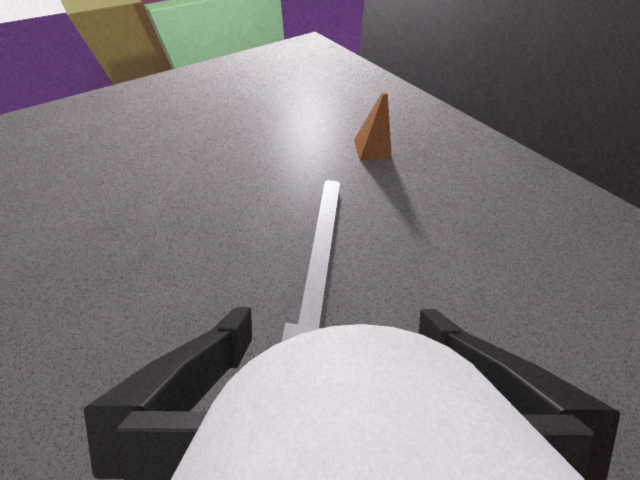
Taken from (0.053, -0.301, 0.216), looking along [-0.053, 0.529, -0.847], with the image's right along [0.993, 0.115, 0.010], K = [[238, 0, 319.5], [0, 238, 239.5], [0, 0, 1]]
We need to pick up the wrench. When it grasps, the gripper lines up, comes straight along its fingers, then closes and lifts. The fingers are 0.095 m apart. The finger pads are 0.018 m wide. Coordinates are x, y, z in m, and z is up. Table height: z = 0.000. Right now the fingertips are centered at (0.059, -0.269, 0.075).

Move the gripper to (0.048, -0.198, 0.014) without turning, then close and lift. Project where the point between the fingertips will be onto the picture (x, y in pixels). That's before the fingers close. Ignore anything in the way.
(325, 261)

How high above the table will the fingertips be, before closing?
0.014 m

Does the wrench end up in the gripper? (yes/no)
yes
